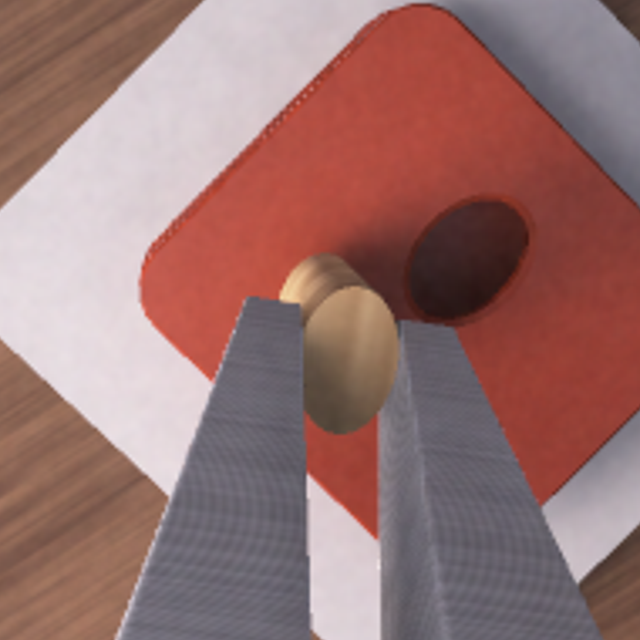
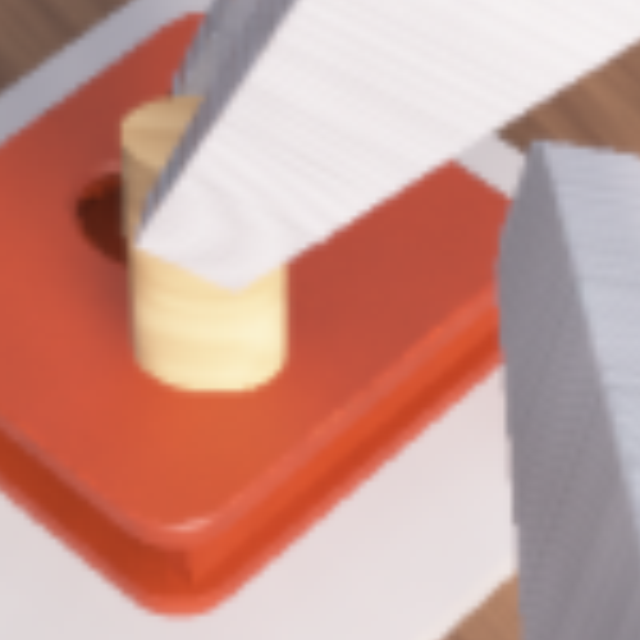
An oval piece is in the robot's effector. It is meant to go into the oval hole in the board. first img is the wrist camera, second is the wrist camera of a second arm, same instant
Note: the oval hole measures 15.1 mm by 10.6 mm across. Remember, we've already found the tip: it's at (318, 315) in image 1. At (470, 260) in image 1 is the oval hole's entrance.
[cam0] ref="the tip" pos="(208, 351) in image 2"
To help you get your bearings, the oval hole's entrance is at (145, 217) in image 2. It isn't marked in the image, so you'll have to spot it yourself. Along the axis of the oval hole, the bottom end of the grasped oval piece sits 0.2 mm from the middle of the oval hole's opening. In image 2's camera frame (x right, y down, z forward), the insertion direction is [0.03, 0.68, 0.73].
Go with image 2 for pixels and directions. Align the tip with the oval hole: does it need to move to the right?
no
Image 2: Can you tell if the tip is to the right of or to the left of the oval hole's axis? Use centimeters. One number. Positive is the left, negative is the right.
-0.53
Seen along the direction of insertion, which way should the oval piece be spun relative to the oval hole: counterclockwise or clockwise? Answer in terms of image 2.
It should be spun clockwise.
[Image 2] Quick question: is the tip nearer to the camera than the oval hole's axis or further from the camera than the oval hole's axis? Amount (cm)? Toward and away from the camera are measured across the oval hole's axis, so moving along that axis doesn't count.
1.67 cm nearer
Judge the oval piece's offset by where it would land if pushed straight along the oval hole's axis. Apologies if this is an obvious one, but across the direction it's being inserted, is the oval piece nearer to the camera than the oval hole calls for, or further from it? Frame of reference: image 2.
nearer
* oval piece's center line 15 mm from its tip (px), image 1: (332, 338)
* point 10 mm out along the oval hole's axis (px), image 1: (487, 271)
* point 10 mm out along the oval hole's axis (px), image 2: (141, 144)
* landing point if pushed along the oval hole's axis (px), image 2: (208, 352)
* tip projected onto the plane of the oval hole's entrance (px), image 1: (318, 315)
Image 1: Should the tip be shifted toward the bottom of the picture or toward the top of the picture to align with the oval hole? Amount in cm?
0.58 cm up
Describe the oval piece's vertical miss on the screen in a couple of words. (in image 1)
Too far down
